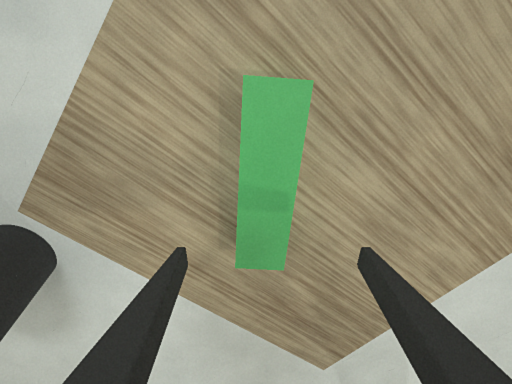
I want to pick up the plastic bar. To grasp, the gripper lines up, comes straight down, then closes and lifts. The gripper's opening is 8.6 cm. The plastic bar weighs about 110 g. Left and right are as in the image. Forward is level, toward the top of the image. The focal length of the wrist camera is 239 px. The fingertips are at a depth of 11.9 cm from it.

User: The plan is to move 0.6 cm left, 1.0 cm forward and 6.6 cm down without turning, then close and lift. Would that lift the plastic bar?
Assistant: Yes.
